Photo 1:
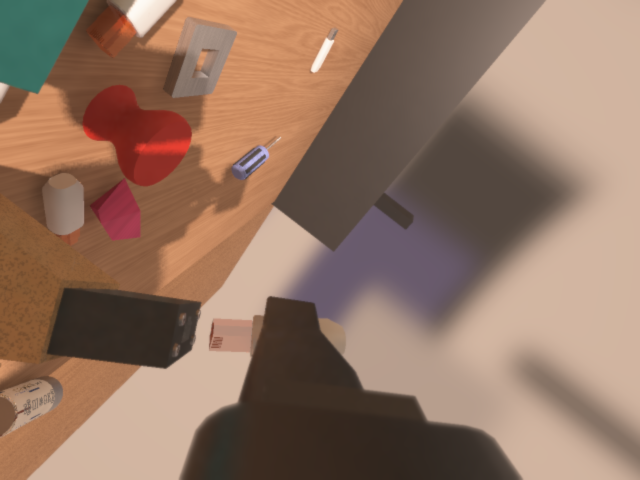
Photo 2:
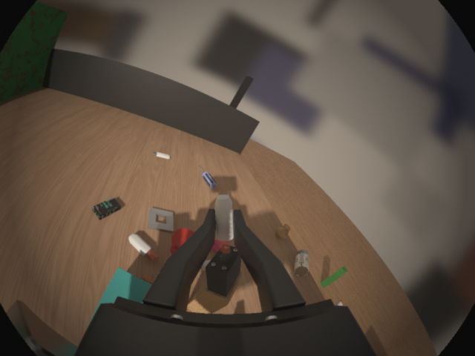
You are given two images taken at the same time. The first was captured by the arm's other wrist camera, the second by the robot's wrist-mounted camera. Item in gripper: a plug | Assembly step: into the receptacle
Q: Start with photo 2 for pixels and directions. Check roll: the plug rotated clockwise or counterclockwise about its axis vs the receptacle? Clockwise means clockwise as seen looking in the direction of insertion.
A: counterclockwise

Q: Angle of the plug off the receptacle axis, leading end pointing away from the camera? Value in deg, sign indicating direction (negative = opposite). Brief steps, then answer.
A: If it were straight, the plug would be seen about 50° from end-on
It's seen about 54° from end-on
Its back end leans 54 - 50 = 4° away from the camera, so its leading end points toward the camera
=> -4

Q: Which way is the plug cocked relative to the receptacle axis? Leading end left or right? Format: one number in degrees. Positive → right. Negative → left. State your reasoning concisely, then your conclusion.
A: Leading end at (226, 249)
50 mm back along its center line: (223, 197)
If it were straight, that would be at (227, 199)
The difference has a component of 4.4 px left
At about 1.28 px/mm, that's 4.4 / 1.28 = 3.4 mm
Its back end leans asin(3.4 / 50) = 4° that way, so its leading end points right
=> 4

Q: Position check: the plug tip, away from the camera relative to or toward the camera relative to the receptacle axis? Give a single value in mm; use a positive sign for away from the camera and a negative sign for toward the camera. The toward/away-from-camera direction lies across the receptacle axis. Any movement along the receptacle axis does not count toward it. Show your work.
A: Photo 2: leading end at (226, 249), receptacle at (226, 257)
Photo 1: leading end at (211, 334), receptacle at (187, 331)
Let g be the gap along the axis, d the offset away from photo 2's camera, and s the offset to the right in photo 2
s ≈ -0.1 mm
In photo 2 it looks 6.8 mm out along the axis: 0.74 g + 0.68 d = 6.8
In photo 1 it looks 8.9 mm out along the axis: 0.98 g + 0.16 d + 0.1 s = 8.9
Solving: g = 9.1 mm, d = 0.1 mm
=> 0.1
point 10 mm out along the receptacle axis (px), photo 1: (213, 335)
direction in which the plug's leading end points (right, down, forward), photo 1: [-0.98, -0.08, -0.16]
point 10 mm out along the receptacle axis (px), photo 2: (226, 249)
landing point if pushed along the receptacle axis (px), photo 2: (226, 256)
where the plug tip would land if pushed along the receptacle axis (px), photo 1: (187, 331)
